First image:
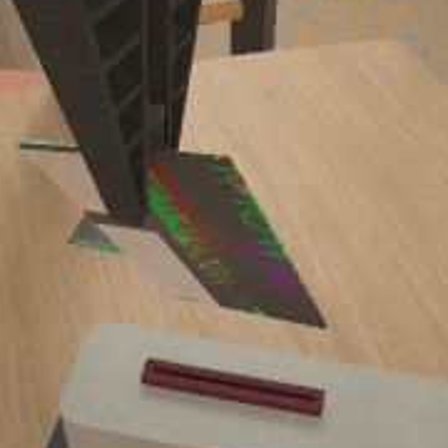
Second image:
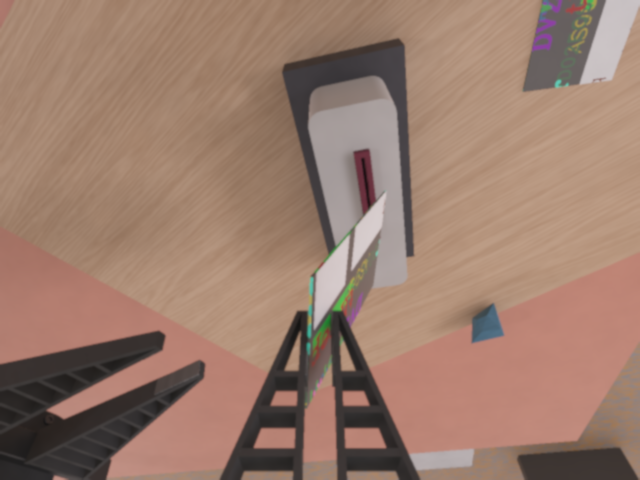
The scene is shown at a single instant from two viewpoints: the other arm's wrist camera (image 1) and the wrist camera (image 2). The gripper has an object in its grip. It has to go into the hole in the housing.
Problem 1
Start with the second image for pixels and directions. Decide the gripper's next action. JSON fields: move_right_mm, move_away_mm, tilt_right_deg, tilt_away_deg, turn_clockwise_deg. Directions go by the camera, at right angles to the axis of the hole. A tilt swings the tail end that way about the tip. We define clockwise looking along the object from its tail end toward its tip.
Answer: {"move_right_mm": -1.3, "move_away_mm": -1.5, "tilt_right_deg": 19, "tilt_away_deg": 20, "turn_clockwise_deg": -12}

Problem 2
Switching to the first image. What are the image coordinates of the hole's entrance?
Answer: (233, 383)

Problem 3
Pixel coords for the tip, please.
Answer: (243, 310)

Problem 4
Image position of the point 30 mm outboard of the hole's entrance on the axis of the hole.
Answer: (237, 325)

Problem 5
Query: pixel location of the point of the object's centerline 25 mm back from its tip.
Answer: (215, 274)

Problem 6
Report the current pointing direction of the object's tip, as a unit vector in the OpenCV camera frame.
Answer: [0.41, 0.38, 0.83]

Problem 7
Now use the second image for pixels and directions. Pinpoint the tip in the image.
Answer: (378, 240)

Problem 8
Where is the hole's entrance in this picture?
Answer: (368, 200)

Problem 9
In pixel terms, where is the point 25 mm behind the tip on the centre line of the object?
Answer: (364, 262)

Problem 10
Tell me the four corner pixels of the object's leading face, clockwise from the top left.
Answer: (384, 193), (386, 193), (373, 282), (372, 282)

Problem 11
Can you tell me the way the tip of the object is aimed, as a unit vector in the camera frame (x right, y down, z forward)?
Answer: [0.40, -0.40, 0.83]

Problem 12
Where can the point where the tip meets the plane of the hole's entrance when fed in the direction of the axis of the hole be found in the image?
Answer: (371, 202)

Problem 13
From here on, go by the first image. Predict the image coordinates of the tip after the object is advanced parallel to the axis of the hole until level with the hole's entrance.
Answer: (238, 381)
